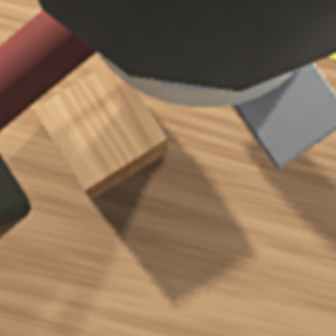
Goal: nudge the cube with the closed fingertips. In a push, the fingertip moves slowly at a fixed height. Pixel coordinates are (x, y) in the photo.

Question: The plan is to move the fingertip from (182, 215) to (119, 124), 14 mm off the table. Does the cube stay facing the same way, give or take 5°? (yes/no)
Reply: no
